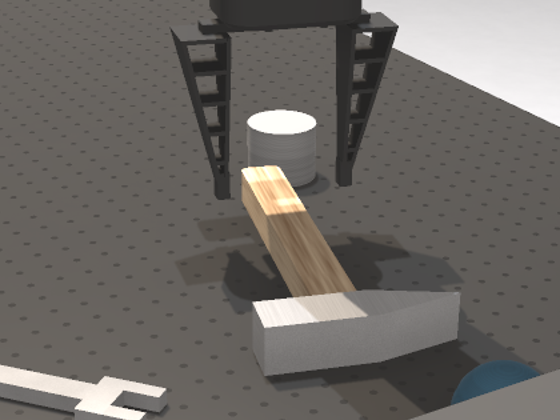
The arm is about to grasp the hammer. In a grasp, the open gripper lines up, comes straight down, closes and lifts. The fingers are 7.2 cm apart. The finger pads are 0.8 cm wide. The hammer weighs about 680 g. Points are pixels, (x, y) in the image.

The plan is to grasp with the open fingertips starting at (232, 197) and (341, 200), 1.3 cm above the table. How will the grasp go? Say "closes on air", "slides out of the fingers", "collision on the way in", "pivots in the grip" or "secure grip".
pivots in the grip
